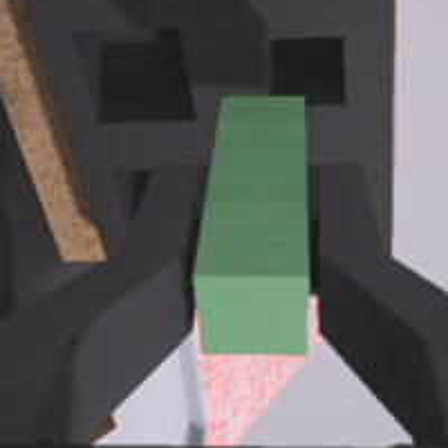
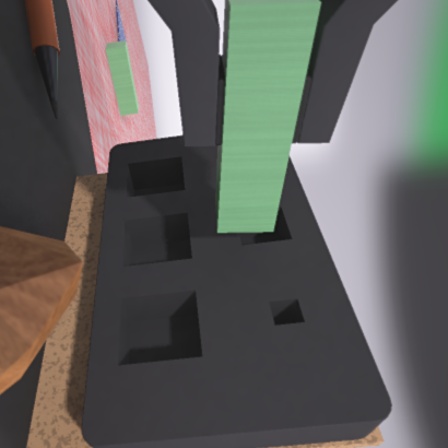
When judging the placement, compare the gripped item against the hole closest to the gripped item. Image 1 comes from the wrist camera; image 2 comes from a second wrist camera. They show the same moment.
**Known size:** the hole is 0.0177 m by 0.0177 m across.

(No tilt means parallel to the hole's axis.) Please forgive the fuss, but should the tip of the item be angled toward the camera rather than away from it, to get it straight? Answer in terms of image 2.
No
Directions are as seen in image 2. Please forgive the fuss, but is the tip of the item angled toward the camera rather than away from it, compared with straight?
Yes
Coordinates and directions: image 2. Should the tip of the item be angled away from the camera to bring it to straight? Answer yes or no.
yes
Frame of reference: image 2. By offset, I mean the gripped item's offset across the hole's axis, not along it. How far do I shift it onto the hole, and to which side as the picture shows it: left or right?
6.9 mm to the right
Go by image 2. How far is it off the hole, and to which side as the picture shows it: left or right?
6.9 mm to the left
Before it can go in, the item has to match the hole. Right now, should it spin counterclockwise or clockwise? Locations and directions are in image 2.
counterclockwise
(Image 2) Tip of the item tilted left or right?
Left
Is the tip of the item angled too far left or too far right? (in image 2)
Too far left
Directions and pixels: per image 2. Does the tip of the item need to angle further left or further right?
Further right
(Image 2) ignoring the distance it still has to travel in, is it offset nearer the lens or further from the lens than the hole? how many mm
nearer the lens, 9.0 mm
